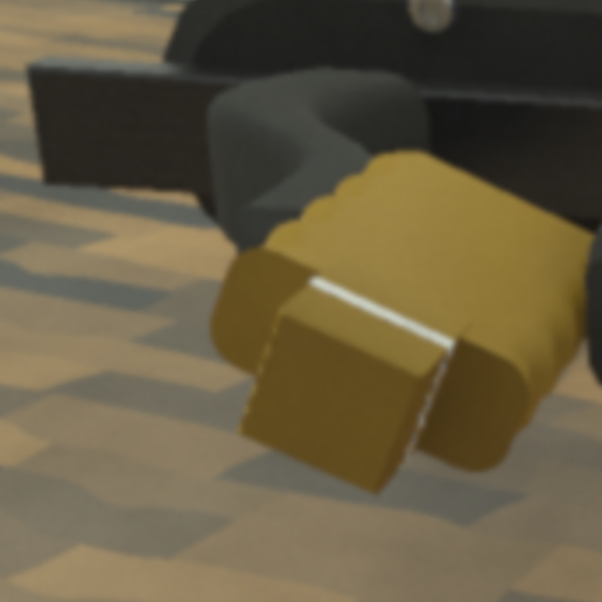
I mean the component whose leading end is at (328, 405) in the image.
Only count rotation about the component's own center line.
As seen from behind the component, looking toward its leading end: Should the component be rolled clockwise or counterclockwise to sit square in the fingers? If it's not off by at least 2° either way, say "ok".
clockwise
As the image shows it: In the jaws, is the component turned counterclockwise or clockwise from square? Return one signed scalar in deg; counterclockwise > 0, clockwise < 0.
-23
